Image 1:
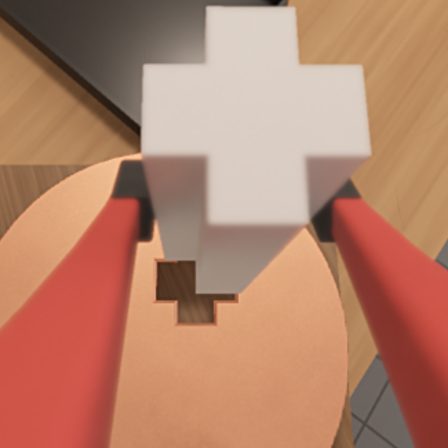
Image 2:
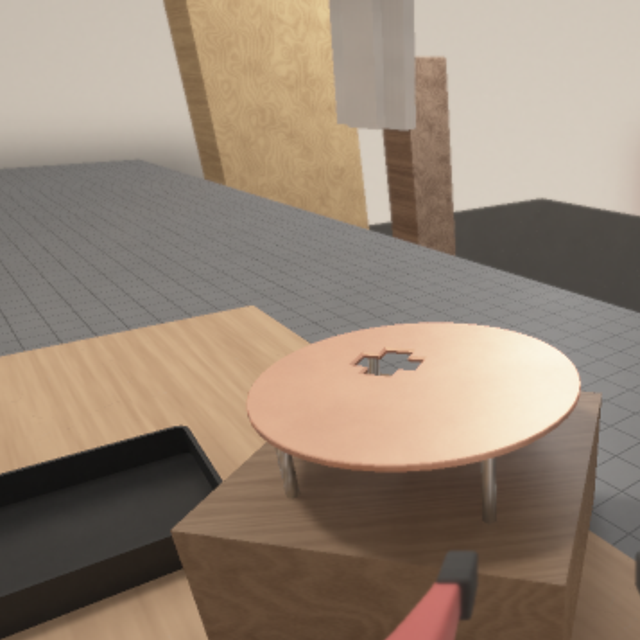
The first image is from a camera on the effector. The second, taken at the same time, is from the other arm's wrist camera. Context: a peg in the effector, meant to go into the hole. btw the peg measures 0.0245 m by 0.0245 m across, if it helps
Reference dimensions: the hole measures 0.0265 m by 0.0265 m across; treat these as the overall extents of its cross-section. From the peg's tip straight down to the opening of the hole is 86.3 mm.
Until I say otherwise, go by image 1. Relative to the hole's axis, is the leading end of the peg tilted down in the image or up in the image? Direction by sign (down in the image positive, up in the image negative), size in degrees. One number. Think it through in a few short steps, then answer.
Leading end at x=217, y=237
50 mm back along its center line: x=229, y=196
If it were straight, that would be at x=227, y=176
The difference has a component of 19.8 px down in the image
At about 5.74 px/mm, that's 19.8 / 5.74 = 3.4 mm
Its top leans asin(3.4 / 50) = 4° that way, so its leading end points up in the image
=> -4
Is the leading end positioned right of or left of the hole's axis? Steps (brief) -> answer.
Leading end at x=217, y=237, hole at x=195, y=280
Gap along the axis ≈ 86.3 mm
Pushed straight in, it lands at x=209, y=291
Its miss has a component of 13.5 px right
Scale that way ≈ 2.99 px/mm
Offset = 13.5 / 2.99 = 4.5 mm
=> right
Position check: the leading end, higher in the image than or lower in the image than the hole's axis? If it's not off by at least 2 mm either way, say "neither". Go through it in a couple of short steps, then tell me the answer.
Leading end at x=217, y=237, hole at x=195, y=280
Gap along the axis ≈ 86.3 mm
Pushed straight in, it lands at x=209, y=291
Its miss has a component of 11.2 px down in the image
Scale that way ≈ 3.15 px/mm
Offset = 11.2 / 3.15 = 3.6 mm
=> lower
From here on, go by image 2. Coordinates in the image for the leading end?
x=377, y=126
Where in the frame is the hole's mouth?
x=388, y=361
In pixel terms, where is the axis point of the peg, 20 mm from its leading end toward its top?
x=374, y=59
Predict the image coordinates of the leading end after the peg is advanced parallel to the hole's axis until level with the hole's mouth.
x=400, y=357
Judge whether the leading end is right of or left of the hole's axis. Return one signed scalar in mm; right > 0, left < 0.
5.1
